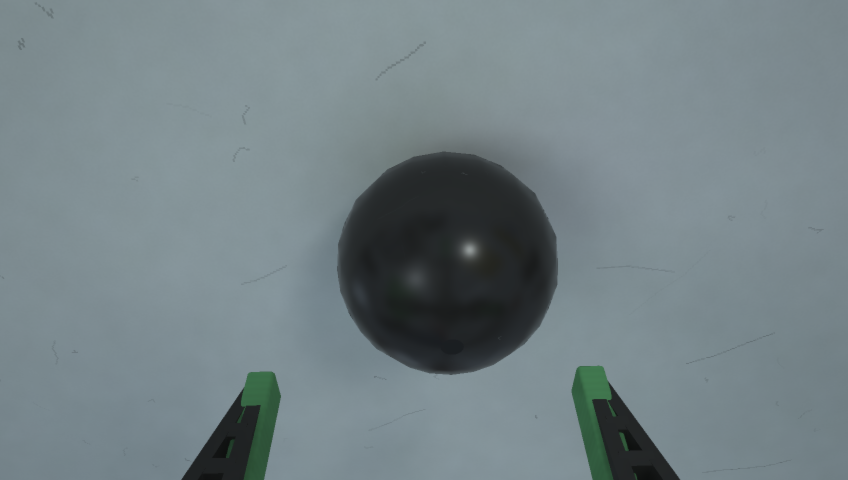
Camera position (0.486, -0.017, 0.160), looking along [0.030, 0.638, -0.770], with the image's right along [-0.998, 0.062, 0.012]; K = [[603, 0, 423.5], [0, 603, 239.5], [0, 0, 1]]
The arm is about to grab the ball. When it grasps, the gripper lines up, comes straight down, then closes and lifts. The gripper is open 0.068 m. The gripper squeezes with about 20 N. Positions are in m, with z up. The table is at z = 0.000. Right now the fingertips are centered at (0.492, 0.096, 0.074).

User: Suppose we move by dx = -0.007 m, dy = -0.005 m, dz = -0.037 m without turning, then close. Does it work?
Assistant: Yes
